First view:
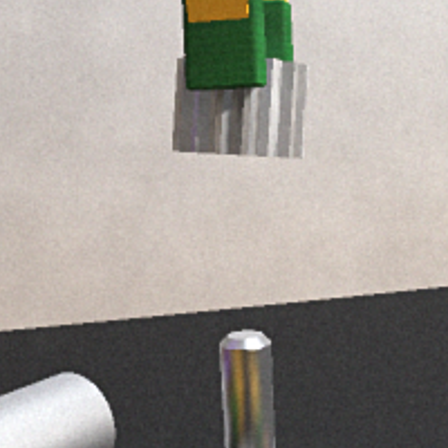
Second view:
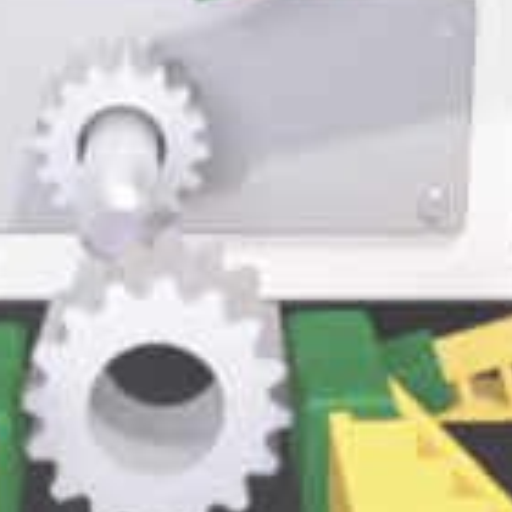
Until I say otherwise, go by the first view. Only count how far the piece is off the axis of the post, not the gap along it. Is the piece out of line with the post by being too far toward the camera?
Yes
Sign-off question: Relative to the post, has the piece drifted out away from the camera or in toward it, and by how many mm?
In toward the camera, 5.3 mm
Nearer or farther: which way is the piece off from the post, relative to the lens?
Nearer
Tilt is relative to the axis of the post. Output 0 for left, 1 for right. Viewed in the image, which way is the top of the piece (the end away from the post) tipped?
1
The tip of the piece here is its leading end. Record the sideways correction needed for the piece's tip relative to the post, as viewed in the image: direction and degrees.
Right, 6°
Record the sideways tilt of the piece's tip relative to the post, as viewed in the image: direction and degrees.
Left, 6°
